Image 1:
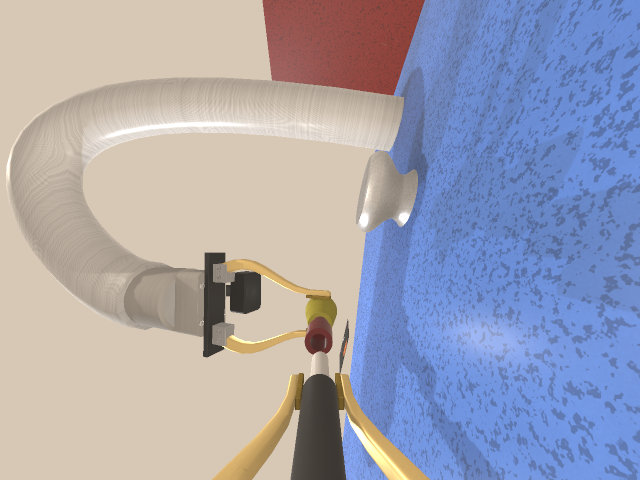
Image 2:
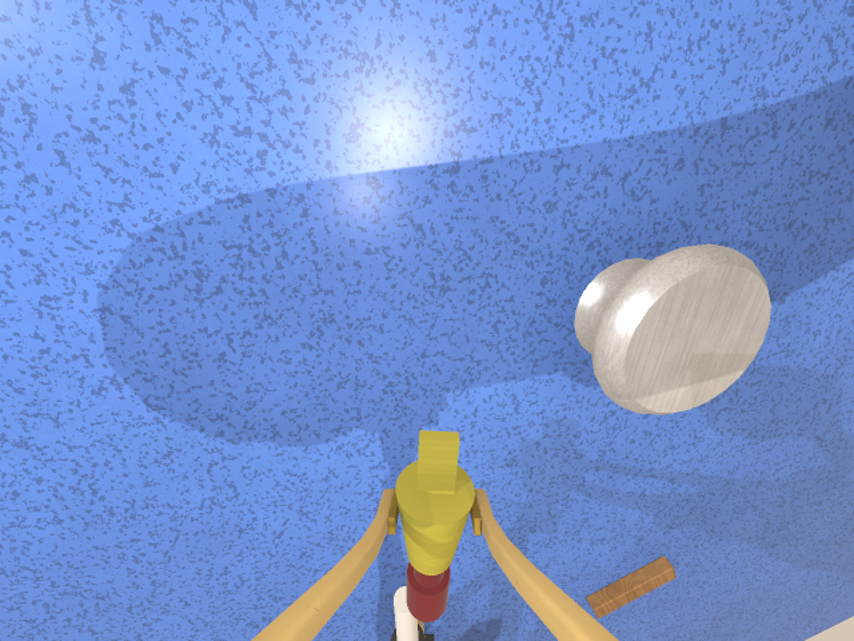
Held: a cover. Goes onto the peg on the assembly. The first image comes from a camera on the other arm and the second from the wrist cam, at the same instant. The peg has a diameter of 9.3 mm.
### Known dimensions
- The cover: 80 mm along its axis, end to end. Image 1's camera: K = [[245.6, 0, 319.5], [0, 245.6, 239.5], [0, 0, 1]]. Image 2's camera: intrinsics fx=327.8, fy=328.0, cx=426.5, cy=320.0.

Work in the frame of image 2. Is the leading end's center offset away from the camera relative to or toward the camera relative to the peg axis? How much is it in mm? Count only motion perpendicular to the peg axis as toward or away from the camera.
toward, 1.7 mm
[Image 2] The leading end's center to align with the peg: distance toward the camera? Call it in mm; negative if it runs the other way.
-1.7
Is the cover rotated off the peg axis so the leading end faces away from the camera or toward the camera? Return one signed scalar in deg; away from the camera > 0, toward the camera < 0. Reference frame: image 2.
-1
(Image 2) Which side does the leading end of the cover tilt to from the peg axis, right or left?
left
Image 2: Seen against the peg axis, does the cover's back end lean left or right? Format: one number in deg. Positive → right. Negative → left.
+4
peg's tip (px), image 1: [320, 359]
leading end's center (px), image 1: [318, 342]
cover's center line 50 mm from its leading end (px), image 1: [320, 314]
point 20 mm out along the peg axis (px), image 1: [320, 346]
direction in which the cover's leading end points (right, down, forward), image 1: [-0.03, 0.02, -1.00]
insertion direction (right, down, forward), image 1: [-0.01, -0.04, -1.00]
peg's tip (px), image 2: [405, 599]
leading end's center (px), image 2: [426, 597]
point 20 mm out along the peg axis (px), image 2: [402, 567]
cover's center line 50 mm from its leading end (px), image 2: [433, 506]
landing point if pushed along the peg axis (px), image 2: [426, 601]
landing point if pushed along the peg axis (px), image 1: [318, 344]
